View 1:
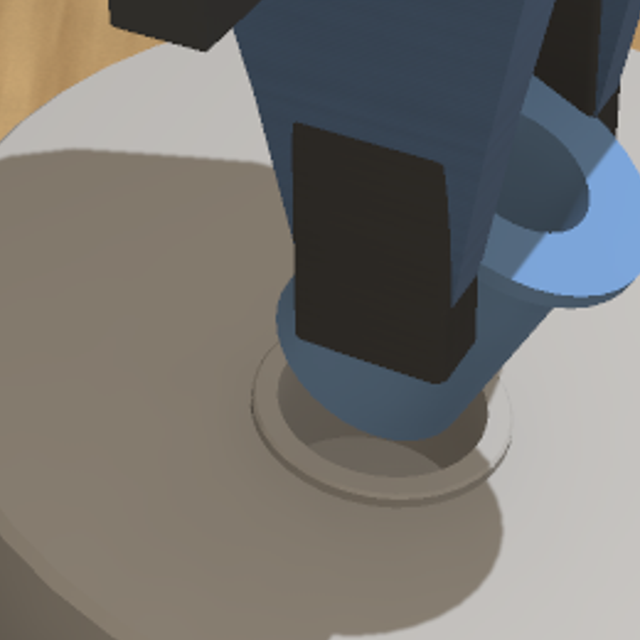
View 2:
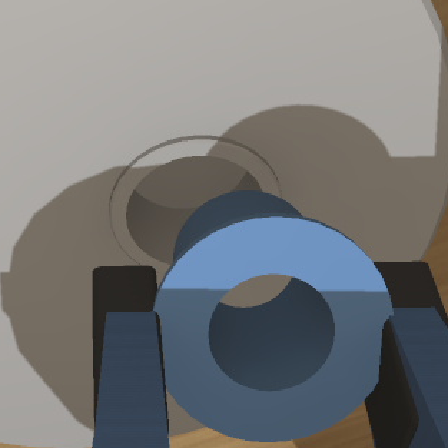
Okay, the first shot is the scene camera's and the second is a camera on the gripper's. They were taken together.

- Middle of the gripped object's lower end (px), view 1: (372, 349)
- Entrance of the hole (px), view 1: (382, 400)
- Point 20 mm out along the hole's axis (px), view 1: (401, 267)
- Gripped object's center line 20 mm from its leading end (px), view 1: (460, 239)
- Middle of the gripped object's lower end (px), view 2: (244, 260)
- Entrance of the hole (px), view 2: (195, 214)
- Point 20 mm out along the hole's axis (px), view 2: (208, 290)
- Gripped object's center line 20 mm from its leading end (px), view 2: (260, 302)
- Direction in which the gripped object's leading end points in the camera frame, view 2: [0.04, -0.28, 0.96]
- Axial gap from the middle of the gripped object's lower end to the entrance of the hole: 13 mm
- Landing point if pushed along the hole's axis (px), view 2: (234, 211)
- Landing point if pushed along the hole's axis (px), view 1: (360, 436)
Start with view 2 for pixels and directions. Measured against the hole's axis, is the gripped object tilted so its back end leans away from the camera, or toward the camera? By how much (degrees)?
23° toward
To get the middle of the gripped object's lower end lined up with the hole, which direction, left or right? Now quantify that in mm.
7 mm left
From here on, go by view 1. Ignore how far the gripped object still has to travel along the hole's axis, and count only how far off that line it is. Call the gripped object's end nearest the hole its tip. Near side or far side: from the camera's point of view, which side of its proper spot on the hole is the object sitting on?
Near side
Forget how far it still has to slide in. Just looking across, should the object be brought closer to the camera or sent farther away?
farther away
